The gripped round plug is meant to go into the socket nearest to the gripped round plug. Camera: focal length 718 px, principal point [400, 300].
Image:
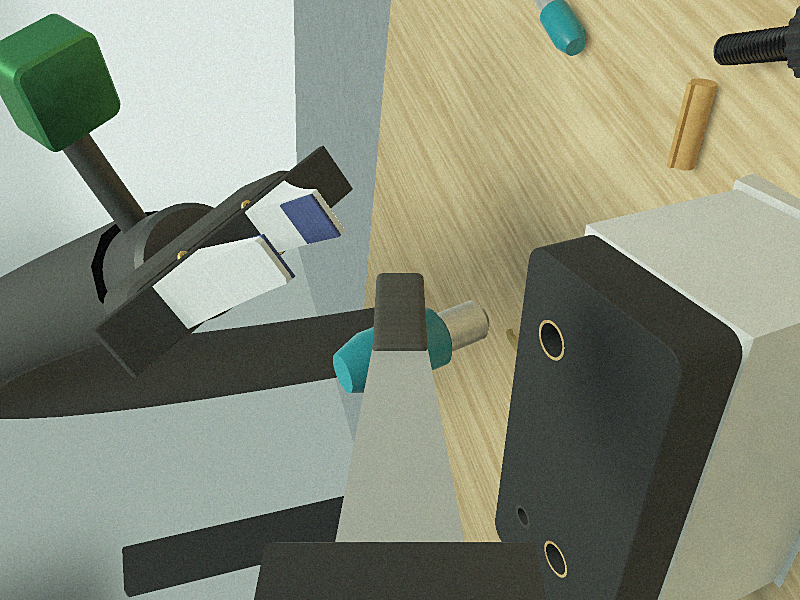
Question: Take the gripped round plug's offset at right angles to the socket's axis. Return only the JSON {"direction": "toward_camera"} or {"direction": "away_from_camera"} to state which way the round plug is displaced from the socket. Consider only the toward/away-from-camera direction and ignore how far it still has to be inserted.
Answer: {"direction": "toward_camera"}
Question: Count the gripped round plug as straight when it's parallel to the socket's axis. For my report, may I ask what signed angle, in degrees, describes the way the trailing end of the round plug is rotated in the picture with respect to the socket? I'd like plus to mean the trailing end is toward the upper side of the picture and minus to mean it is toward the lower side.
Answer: -6°
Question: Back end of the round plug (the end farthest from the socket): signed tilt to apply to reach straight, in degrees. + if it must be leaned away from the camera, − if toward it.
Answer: 2°
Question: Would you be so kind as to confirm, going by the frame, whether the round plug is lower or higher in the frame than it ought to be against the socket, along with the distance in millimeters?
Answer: Higher, 11.2 mm
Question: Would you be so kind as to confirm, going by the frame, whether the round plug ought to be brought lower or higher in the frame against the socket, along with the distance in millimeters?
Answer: Lower, 11.2 mm
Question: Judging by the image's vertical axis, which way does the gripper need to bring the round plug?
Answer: Down
